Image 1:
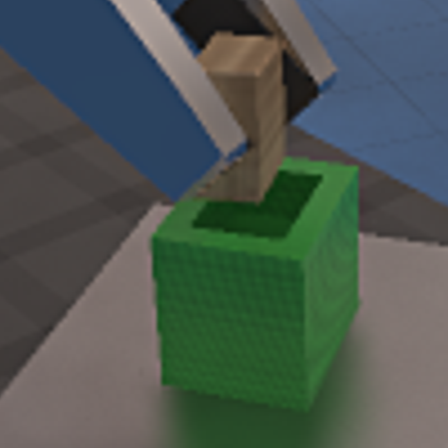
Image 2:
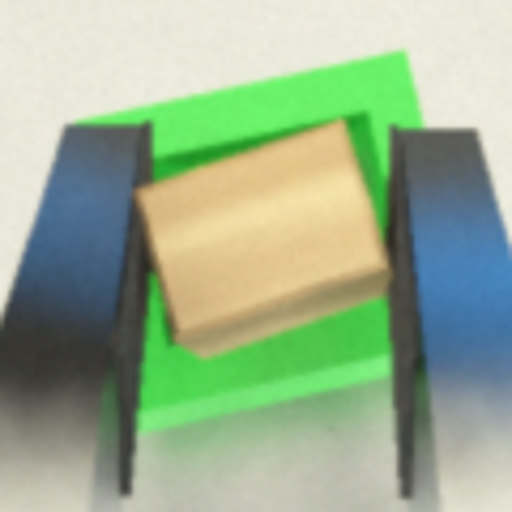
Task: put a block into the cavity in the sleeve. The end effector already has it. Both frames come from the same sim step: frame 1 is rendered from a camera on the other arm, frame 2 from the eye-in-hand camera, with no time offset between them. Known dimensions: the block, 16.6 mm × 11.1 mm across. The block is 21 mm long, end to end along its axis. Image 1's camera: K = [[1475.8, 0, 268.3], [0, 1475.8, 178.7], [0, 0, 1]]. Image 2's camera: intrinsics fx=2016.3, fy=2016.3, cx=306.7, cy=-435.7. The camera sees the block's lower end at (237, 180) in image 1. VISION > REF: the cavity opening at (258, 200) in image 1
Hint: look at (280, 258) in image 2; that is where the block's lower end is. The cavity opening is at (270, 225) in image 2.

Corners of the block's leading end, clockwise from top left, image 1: (220, 158), (280, 163), (257, 204), (193, 198)
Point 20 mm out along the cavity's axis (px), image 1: (253, 86)
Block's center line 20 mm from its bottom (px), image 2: (261, 229)
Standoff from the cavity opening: 3.2 mm
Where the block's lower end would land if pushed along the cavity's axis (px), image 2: (280, 263)
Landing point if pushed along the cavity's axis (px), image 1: (238, 198)
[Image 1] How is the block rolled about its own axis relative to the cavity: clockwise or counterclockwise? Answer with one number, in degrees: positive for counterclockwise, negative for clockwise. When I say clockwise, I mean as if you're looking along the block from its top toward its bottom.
+6
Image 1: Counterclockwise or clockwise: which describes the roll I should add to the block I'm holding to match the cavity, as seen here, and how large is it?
Clockwise, 6°.
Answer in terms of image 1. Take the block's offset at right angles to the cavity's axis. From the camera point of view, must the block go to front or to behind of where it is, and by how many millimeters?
To front, 1.0 mm
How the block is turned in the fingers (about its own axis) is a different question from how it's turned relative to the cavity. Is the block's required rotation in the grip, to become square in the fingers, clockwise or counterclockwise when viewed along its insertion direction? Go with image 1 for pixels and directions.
Clockwise
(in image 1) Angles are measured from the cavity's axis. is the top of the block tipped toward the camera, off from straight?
no
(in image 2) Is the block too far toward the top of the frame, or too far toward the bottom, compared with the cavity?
Too far toward the bottom
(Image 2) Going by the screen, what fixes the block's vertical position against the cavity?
Bring it higher
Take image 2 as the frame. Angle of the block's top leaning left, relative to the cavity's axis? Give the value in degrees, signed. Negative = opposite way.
+5
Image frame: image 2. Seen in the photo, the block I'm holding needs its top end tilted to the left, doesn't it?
No
